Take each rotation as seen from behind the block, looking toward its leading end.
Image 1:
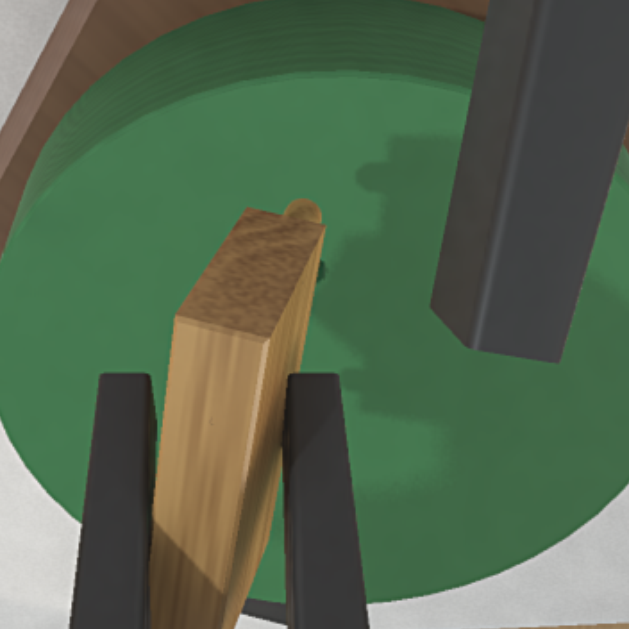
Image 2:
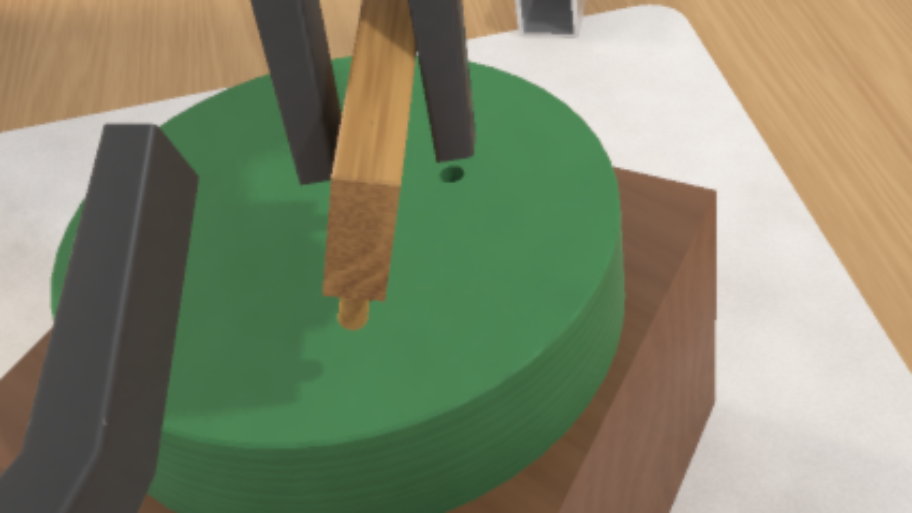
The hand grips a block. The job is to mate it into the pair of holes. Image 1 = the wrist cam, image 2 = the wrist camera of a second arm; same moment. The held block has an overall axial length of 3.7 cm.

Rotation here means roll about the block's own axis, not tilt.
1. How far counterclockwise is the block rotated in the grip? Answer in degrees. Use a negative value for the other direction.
-7
